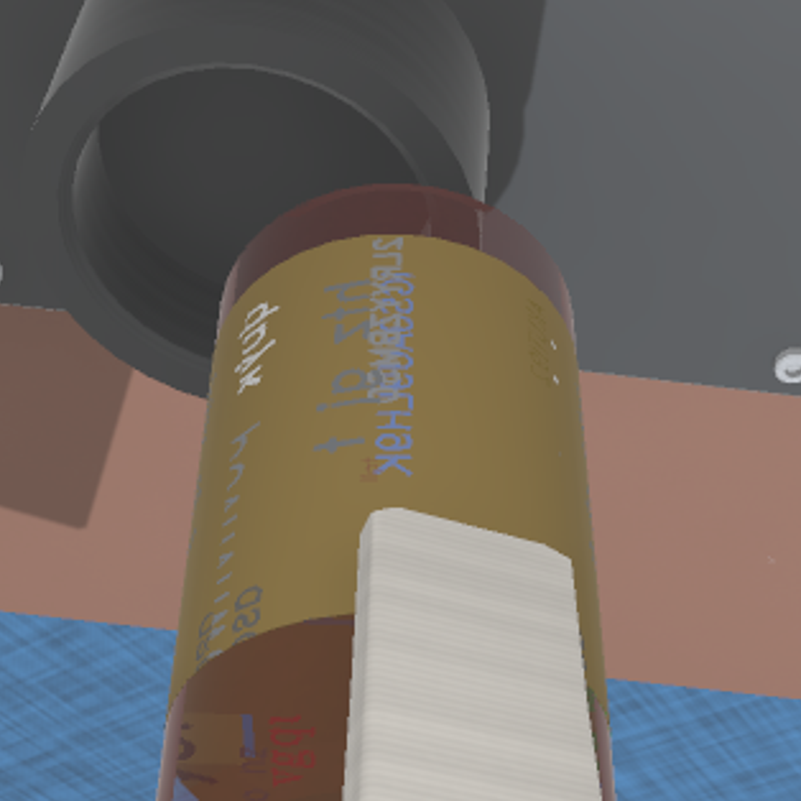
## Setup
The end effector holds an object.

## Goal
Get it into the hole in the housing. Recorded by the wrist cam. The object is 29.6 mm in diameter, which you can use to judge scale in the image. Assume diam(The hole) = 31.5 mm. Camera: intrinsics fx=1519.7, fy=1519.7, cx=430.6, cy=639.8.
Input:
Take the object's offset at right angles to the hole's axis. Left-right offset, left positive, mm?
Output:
-13 mm
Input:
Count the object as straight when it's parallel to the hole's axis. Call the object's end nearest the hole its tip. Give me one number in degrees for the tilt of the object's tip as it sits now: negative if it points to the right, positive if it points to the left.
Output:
+4°
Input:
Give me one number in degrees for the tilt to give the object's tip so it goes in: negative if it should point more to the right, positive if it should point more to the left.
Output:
-4°
